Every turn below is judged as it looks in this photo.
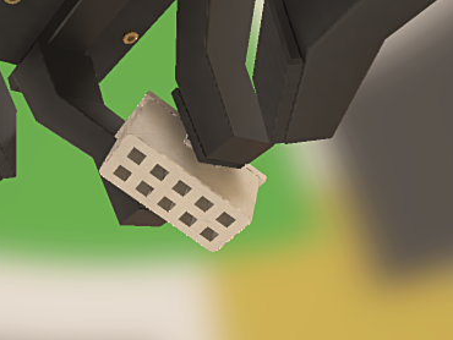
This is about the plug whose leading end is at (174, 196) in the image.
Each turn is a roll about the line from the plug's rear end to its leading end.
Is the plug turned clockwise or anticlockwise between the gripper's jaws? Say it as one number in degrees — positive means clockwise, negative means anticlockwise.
-7
